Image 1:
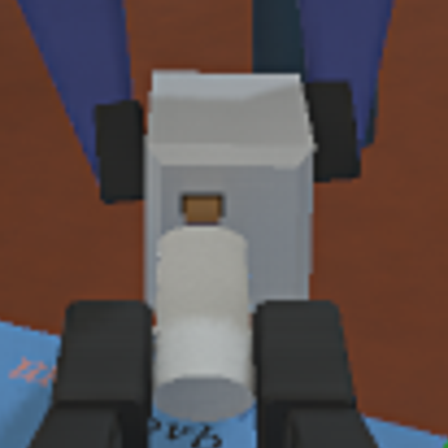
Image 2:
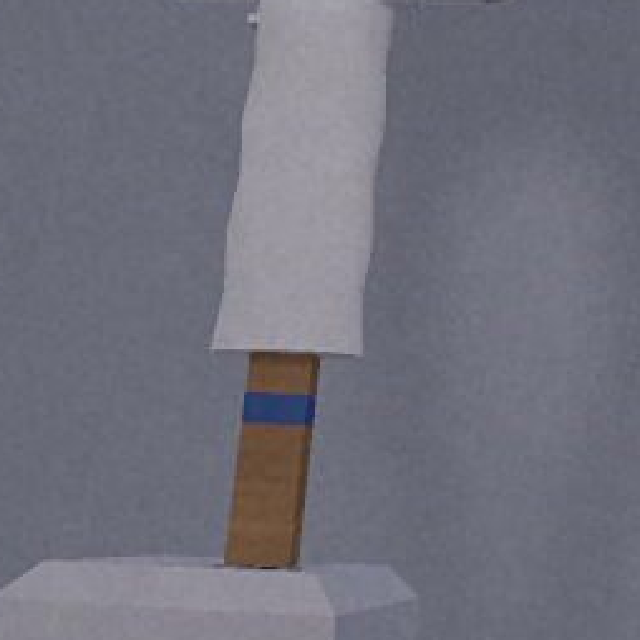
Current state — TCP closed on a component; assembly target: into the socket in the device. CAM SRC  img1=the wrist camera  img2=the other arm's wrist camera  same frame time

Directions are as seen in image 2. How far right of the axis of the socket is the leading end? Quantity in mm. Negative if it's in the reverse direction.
0.0
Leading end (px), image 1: (202, 205)
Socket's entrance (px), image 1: (201, 204)
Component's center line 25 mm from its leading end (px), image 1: (202, 286)
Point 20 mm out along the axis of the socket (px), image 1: (201, 267)
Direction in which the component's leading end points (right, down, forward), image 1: [0.00, -0.29, 0.96]
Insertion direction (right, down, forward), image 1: [0.00, -0.28, 0.96]
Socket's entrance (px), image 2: (261, 567)
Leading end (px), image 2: (261, 564)
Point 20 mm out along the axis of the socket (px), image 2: (297, 260)
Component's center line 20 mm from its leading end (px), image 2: (297, 258)
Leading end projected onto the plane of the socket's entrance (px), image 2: (260, 567)
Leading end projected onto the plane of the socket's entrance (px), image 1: (202, 205)
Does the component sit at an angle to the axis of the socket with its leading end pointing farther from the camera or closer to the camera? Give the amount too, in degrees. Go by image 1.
0 degrees
